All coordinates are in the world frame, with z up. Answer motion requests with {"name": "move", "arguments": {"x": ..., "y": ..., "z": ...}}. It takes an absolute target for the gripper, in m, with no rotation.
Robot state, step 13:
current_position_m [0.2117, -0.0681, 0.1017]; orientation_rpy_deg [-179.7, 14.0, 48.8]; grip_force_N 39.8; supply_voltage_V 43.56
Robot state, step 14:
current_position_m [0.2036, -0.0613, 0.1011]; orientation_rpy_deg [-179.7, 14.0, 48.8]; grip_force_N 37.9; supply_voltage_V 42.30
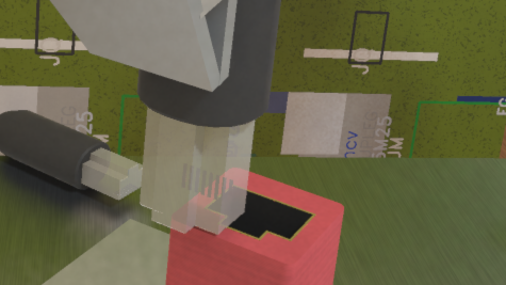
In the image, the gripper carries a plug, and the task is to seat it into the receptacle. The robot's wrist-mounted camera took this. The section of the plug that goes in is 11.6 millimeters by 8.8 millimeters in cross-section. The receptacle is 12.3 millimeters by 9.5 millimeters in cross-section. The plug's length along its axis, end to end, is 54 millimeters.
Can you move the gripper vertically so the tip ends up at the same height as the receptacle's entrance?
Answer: {"name": "move", "arguments": {"x": 0.2036, "y": -0.0613, "z": 0.0992}}
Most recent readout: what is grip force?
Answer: 37.9 N
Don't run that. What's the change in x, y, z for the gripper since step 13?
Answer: [-0.0081, 0.0068, -0.0006]
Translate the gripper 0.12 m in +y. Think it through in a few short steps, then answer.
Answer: Now at [0.2036, -0.0613, 0.1011]
Move by [0.0000, 0.1200, 0.0000]
x: 0.2036 + 0.0000 = 0.2036
y: -0.0613 + 0.1200 = 0.0587
z: 0.1011 + 0.0000 = 0.1011
Answer: {"name": "move", "arguments": {"x": 0.2036, "y": 0.0587, "z": 0.1011}}
